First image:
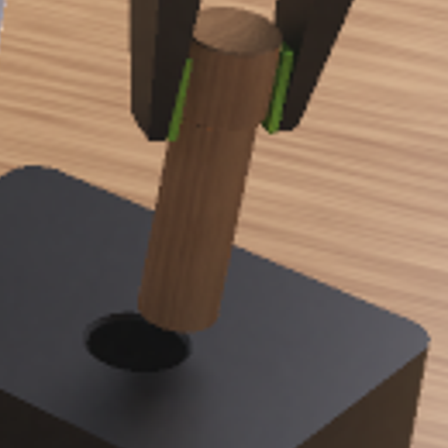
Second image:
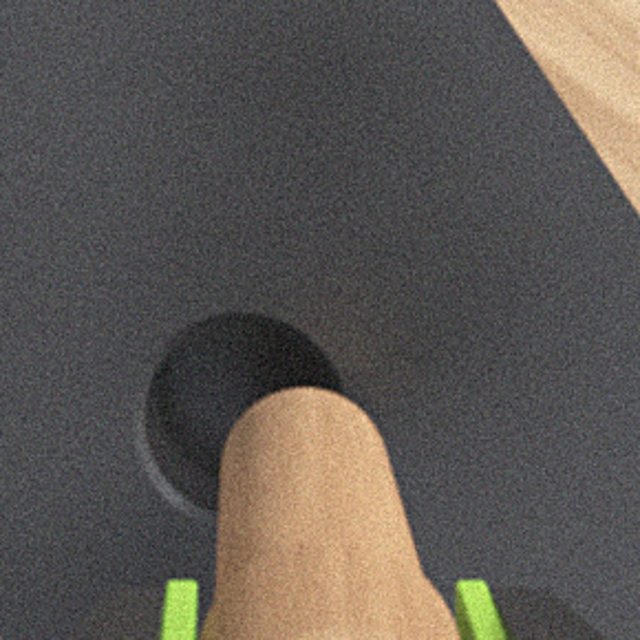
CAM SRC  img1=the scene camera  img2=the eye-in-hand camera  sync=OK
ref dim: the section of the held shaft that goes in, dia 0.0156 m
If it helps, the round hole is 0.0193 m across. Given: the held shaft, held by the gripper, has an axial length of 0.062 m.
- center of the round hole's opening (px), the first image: (137, 341)
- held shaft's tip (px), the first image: (177, 309)
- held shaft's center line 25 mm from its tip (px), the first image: (199, 200)
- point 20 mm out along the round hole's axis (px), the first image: (147, 254)
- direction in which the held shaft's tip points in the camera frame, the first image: [-0.06, 0.81, 0.58]
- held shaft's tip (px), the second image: (304, 471)
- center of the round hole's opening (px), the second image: (240, 420)
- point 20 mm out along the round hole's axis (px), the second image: (230, 468)
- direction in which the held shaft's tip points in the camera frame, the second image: [0.00, 0.00, 1.00]
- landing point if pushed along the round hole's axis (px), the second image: (304, 450)
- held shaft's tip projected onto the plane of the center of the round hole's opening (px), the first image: (172, 345)
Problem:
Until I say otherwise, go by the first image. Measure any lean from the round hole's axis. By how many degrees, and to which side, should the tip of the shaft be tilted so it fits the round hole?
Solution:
3° to the right
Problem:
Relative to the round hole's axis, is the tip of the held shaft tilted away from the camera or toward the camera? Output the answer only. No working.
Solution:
away
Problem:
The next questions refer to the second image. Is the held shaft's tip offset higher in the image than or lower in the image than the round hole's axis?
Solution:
lower
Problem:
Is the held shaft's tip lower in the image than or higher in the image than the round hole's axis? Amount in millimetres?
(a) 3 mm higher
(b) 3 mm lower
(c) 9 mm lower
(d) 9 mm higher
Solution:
b
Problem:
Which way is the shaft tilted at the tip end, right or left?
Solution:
Left
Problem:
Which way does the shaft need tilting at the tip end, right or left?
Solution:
Right
